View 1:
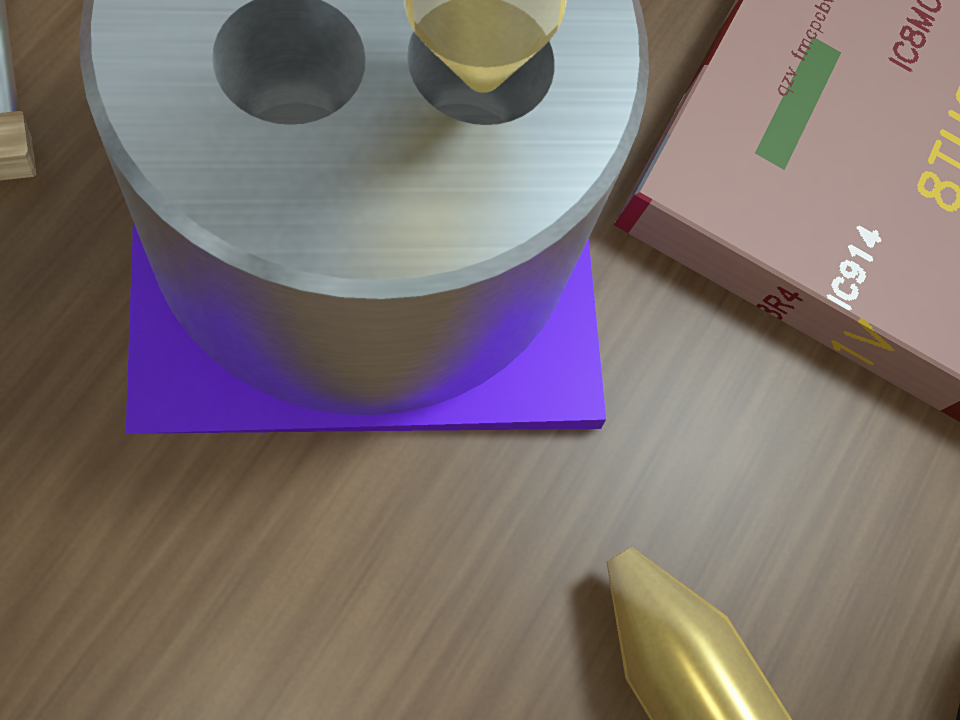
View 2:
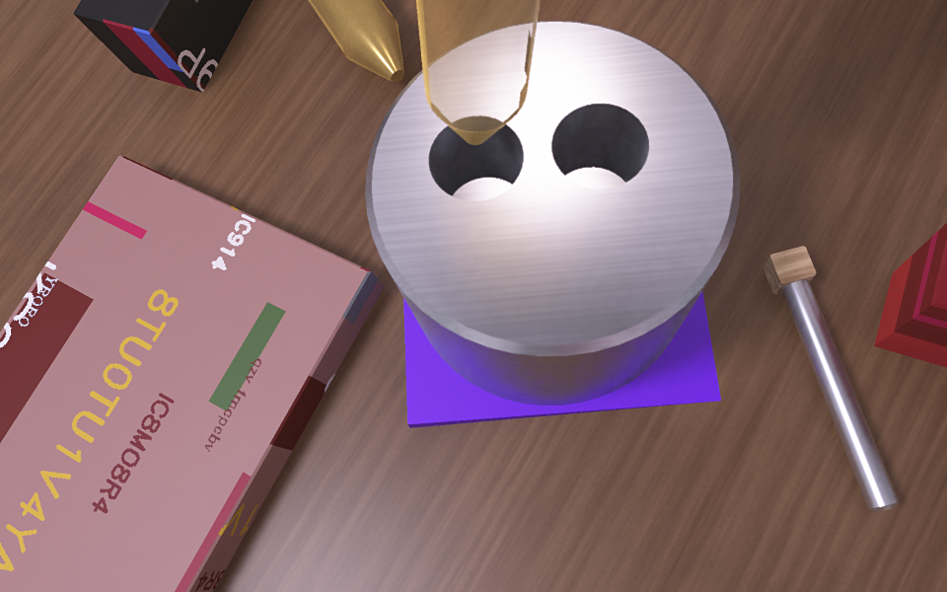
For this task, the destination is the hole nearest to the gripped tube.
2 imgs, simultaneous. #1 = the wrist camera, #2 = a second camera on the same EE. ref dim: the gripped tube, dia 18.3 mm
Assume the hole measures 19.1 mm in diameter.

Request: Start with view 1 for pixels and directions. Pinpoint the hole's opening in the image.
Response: [481, 59]
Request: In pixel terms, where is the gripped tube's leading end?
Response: [483, 76]
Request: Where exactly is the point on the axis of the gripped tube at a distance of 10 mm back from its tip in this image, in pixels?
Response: [484, 30]
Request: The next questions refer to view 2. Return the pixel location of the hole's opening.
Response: [476, 157]
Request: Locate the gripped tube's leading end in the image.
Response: [475, 134]
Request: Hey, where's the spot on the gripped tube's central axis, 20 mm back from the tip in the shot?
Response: [476, 74]
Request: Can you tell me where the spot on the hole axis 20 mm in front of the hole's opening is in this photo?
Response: [465, 100]
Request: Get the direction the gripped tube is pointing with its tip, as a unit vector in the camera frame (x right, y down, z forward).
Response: [-0.01, 0.32, 0.95]
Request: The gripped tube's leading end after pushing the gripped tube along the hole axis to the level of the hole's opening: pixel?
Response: [476, 140]
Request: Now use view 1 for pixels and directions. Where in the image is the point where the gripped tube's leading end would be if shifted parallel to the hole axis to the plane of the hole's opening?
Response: [481, 85]
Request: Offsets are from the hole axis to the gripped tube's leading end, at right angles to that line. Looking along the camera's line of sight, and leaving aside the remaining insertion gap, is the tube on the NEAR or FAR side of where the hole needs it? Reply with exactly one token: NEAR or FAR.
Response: NEAR
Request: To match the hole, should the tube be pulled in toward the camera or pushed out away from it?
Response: Pushed out
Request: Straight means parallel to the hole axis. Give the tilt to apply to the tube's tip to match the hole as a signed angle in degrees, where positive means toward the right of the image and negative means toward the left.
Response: -6°
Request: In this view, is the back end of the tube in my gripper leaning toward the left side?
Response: Yes
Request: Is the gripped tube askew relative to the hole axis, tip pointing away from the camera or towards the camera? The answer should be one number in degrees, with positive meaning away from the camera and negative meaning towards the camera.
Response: 1
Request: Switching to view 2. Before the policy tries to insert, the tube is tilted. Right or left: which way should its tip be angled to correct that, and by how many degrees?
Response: Right, 6 degrees
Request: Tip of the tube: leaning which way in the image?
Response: Left
